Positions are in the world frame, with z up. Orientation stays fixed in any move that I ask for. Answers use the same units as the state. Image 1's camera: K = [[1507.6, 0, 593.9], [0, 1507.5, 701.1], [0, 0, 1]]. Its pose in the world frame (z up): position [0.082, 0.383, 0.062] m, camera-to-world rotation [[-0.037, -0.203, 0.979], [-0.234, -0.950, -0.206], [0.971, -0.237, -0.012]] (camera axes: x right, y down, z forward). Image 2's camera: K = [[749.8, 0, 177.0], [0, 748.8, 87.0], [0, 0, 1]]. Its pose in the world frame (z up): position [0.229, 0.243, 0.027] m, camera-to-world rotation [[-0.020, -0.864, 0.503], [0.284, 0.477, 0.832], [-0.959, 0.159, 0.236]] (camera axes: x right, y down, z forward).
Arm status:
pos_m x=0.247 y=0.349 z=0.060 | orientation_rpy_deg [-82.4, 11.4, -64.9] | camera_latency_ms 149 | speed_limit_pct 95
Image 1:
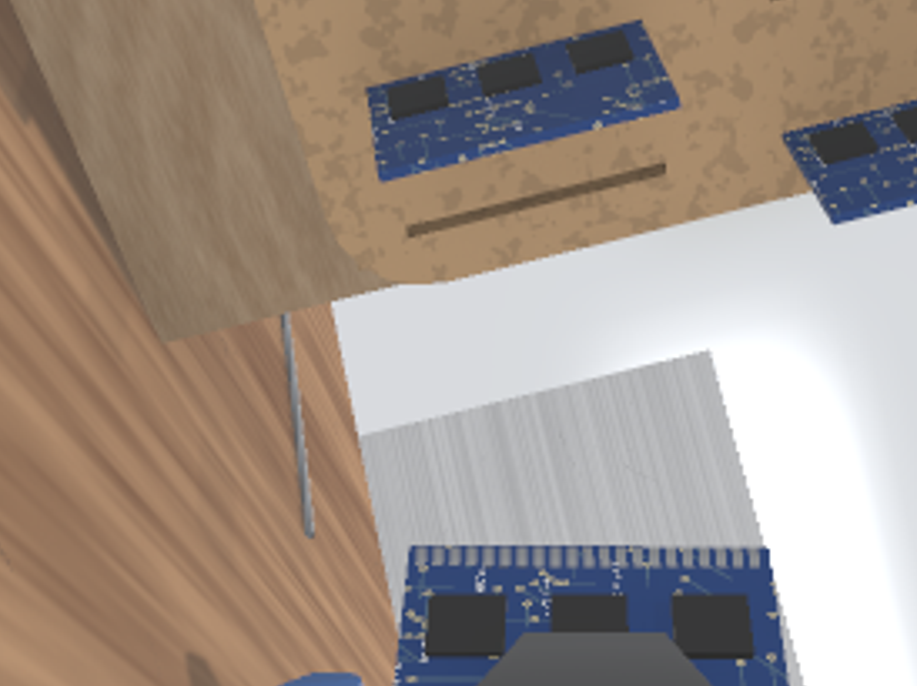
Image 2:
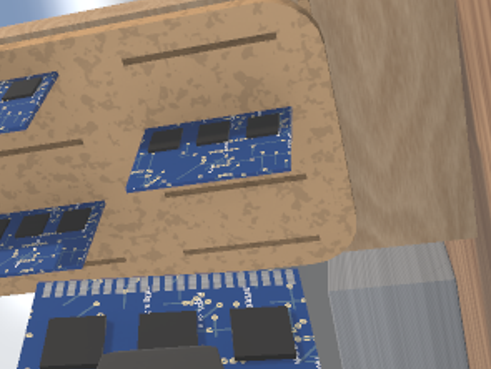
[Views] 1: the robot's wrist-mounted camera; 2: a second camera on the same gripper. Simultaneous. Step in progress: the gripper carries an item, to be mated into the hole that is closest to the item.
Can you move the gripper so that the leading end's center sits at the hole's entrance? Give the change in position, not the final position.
x=0.078 y=0.050 z=0.006

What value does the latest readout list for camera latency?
149 ms

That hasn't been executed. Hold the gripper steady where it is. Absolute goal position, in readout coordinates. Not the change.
x=0.247 y=0.349 z=0.060
